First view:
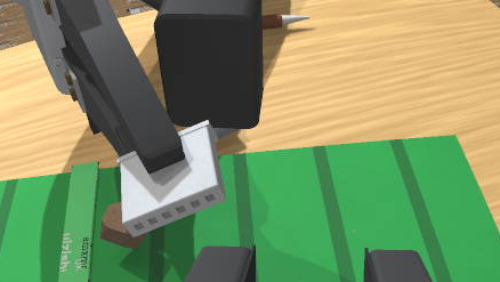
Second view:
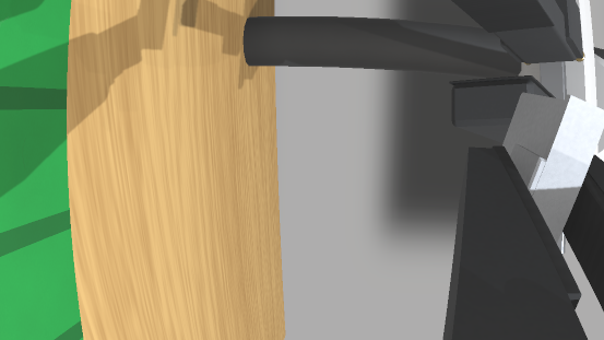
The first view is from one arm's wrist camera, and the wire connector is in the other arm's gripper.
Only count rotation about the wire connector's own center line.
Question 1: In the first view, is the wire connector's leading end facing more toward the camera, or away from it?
toward

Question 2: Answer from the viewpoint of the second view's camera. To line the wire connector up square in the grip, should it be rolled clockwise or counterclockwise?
counterclockwise

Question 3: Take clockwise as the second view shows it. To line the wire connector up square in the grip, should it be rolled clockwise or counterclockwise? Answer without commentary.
counterclockwise

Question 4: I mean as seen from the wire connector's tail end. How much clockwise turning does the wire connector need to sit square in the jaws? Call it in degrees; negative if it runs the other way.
-16

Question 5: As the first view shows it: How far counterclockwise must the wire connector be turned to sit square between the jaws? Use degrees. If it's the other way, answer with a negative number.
-16
